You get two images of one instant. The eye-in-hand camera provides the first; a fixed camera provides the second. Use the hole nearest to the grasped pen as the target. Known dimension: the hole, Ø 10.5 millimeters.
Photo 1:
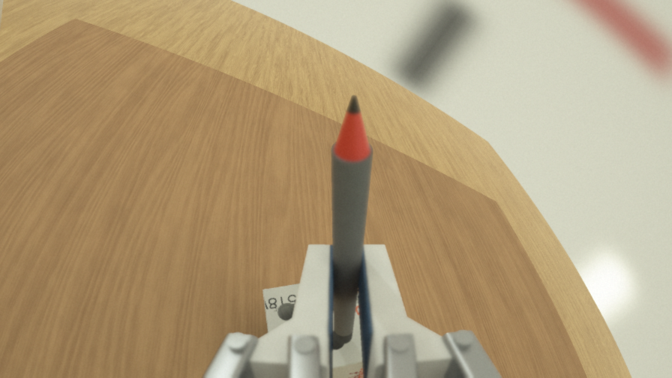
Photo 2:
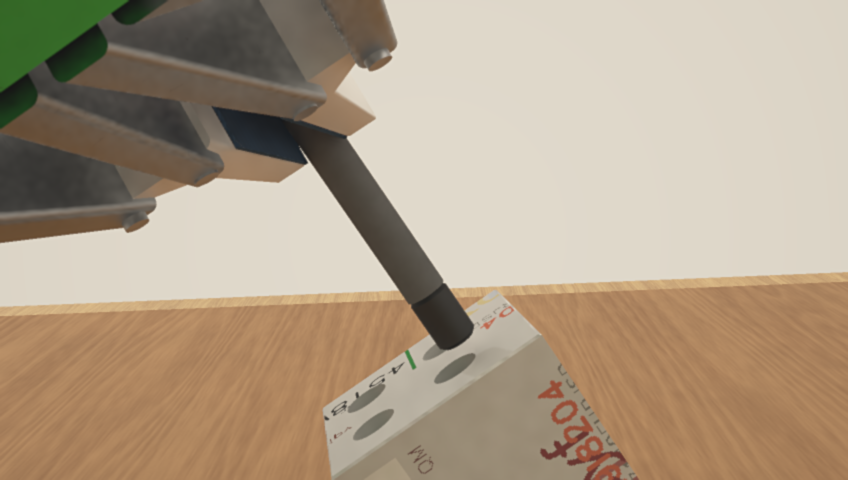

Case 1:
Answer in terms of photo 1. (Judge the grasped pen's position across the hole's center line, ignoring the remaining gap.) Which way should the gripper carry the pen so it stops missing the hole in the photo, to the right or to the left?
It should carry it to the left.
